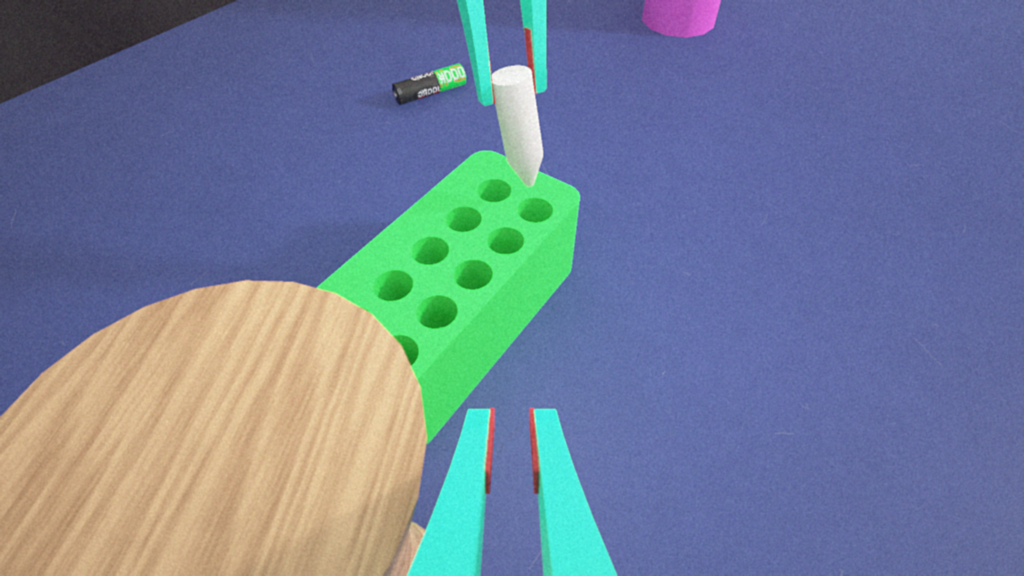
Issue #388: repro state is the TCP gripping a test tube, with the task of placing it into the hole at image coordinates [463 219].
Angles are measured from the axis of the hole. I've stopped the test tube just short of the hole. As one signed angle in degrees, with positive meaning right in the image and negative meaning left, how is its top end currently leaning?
-9°
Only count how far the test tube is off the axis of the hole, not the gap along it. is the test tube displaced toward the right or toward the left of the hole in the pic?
toward the right
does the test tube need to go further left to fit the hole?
yes
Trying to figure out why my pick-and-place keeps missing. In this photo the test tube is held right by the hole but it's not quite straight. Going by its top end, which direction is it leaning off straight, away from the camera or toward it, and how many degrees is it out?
Away from the camera, 7°
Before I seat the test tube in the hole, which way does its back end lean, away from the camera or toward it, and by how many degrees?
Away from the camera, by 7 degrees.
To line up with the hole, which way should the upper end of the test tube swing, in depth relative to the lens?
Toward the lens
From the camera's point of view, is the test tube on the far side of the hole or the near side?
The far side
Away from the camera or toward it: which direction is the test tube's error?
Away from the camera.
